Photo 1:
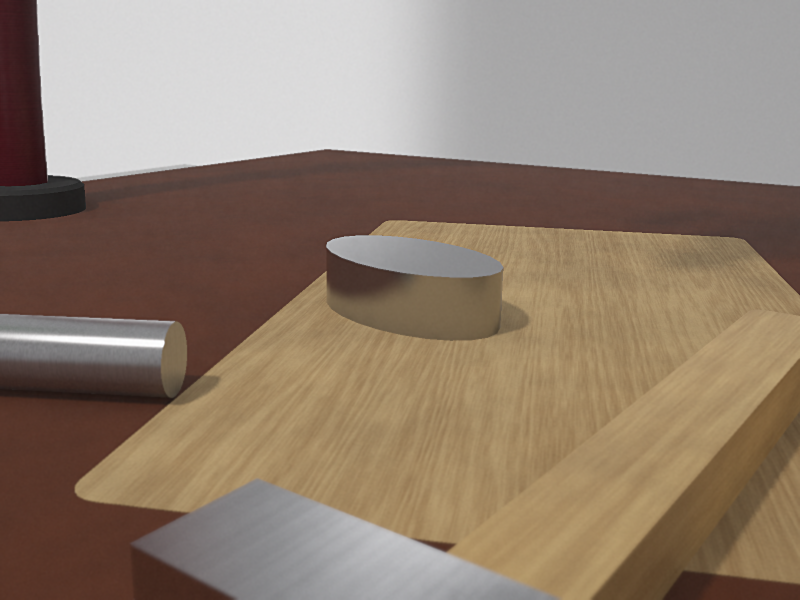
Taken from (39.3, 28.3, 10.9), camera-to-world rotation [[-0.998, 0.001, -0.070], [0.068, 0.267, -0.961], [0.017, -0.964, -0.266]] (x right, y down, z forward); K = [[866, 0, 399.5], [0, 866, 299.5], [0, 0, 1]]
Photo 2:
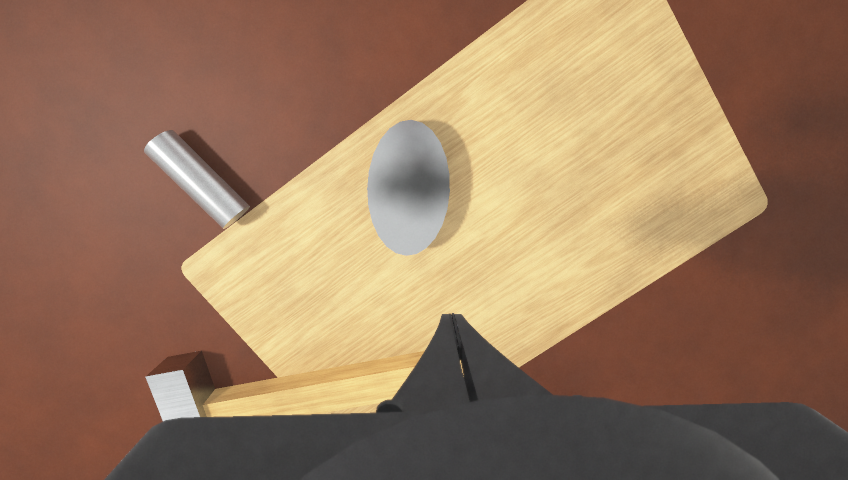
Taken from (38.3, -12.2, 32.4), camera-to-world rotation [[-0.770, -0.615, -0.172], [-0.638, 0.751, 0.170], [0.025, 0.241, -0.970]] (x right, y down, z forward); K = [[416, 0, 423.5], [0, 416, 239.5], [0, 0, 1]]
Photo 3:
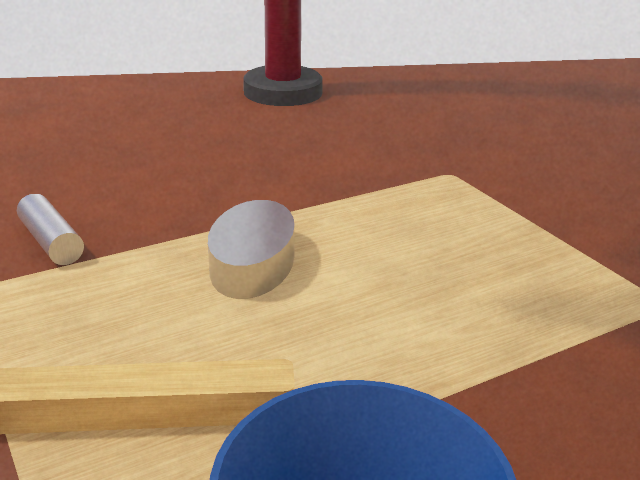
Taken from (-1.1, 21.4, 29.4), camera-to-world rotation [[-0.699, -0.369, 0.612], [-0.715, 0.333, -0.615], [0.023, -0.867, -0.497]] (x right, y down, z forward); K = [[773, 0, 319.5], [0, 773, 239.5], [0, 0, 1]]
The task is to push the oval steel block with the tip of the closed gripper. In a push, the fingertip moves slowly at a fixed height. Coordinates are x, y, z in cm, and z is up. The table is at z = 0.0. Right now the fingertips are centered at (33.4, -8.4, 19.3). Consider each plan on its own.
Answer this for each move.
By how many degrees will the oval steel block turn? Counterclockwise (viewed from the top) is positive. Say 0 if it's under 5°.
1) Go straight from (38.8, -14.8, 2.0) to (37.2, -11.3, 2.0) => 0
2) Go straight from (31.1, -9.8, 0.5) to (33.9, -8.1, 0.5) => -18
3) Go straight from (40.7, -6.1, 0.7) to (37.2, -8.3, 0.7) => 0
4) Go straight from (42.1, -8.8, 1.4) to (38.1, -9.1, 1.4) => 0
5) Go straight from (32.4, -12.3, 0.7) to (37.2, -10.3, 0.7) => 29
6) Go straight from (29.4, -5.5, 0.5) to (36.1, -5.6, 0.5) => -30
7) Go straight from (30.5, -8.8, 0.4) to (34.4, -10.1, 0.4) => 12
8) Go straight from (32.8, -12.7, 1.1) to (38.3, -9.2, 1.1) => 39
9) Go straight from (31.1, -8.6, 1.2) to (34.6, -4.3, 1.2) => -22
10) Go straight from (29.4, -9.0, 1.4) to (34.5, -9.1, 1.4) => 0
